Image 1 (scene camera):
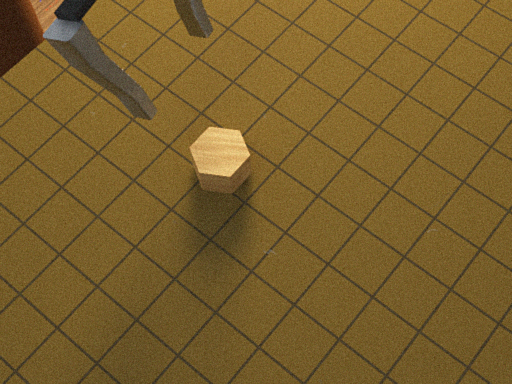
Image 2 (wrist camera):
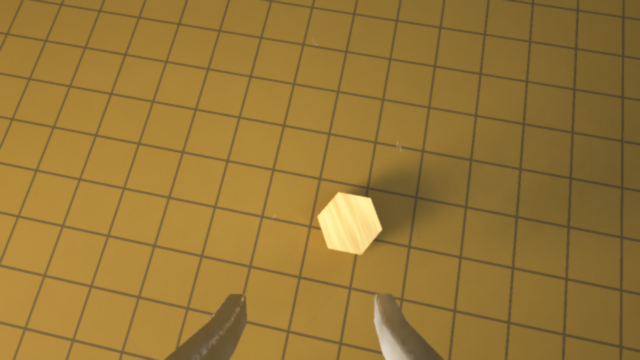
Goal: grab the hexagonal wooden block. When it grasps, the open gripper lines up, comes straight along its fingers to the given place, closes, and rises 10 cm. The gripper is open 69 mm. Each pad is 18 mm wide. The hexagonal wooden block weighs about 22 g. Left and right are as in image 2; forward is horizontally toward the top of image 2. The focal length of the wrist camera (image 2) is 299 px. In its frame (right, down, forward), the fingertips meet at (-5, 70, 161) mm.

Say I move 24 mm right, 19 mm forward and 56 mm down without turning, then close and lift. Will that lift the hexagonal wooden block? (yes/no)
no
